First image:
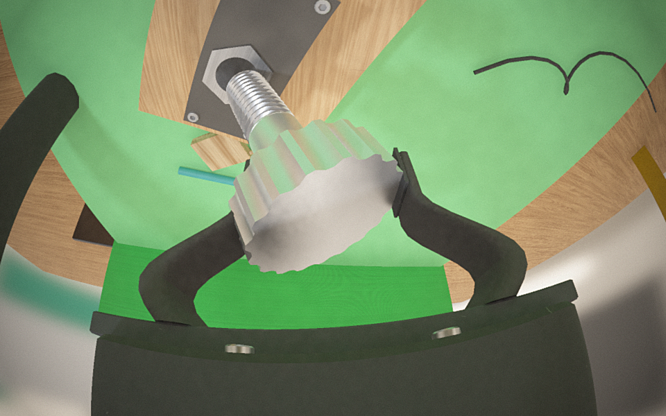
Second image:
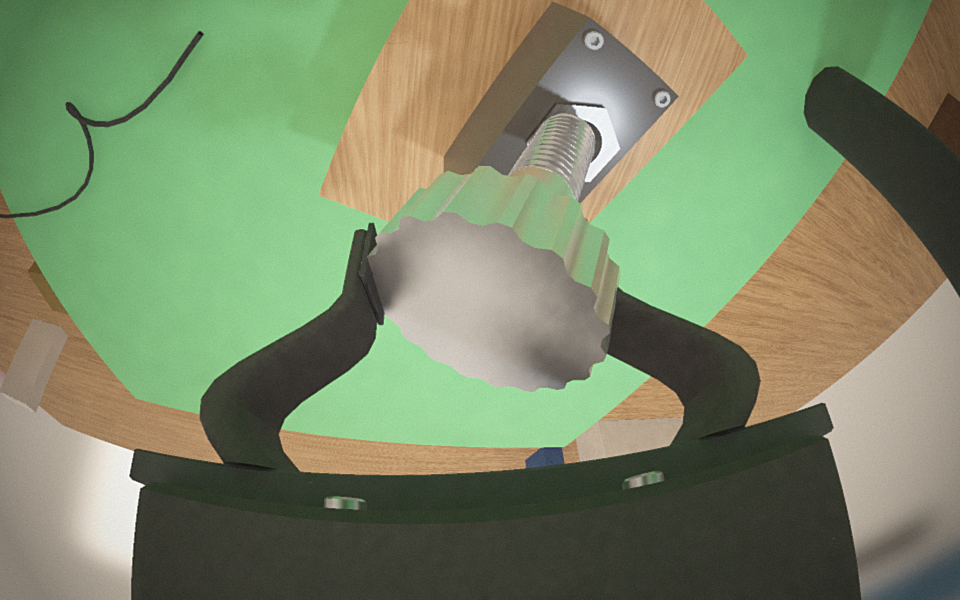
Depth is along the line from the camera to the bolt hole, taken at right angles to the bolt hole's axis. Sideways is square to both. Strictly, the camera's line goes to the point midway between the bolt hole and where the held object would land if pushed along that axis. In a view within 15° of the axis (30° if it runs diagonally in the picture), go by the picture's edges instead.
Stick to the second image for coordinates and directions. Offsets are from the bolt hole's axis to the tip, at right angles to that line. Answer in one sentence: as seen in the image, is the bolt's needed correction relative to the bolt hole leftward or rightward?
Its needed correction is rightward.
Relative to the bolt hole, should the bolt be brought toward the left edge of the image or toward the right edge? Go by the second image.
It should be brought toward the right edge.
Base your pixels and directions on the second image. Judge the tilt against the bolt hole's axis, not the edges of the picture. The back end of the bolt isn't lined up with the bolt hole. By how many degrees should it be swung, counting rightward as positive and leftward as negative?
+21°
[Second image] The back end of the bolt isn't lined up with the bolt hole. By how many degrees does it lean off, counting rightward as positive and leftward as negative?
-21°
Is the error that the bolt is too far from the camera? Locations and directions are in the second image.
No
